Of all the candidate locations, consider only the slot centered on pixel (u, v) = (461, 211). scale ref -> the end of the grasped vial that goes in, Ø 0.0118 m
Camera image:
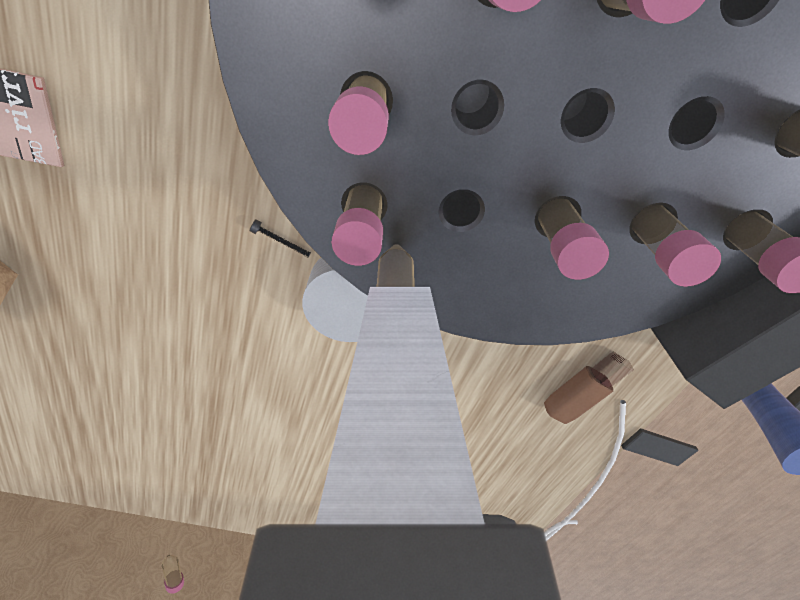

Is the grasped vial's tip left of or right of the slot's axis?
Left

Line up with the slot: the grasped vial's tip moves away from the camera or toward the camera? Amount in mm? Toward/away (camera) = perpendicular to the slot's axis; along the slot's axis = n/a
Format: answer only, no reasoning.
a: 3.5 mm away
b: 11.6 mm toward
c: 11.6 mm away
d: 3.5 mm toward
b

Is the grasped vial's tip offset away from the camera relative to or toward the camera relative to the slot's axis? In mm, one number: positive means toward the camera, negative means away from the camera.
-11.6
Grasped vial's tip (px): (396, 247)
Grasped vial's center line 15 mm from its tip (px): (395, 271)
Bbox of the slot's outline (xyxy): [442, 193, 480, 228]

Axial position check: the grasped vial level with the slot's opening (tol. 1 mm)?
Yes
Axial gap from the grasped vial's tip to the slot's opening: 0.2 mm
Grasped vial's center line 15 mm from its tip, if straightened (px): (395, 270)
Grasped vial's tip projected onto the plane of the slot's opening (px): (396, 247)
